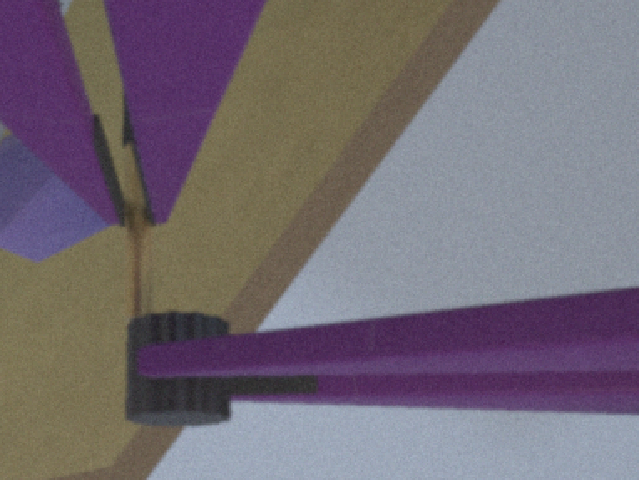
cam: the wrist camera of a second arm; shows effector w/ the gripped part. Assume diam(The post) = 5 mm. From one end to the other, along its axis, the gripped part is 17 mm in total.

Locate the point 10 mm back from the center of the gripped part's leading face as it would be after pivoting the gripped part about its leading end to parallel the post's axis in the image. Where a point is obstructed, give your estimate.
(179, 382)

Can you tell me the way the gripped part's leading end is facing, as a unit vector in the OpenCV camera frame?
[-0.01, -0.98, 0.21]

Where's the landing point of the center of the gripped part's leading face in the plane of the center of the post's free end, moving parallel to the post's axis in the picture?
(178, 318)

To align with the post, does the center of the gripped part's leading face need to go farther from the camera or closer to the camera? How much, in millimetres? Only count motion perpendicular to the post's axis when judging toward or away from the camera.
0.8 mm farther

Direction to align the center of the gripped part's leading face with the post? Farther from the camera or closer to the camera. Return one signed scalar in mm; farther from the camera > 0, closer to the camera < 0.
0.8

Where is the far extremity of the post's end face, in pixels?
(139, 322)

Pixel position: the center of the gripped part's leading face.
(178, 325)

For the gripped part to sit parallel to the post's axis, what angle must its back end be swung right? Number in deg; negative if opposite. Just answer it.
0

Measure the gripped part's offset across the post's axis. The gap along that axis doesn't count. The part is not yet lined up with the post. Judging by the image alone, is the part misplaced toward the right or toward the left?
Toward the right

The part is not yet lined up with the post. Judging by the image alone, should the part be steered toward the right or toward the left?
Toward the left

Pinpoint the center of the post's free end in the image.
(138, 319)

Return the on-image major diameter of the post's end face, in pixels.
29

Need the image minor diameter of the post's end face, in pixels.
7

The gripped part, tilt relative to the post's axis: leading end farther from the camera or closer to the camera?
farther

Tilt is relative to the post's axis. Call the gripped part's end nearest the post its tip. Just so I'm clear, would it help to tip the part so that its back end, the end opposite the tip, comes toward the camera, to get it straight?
No

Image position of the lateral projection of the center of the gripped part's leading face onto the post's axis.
(138, 326)
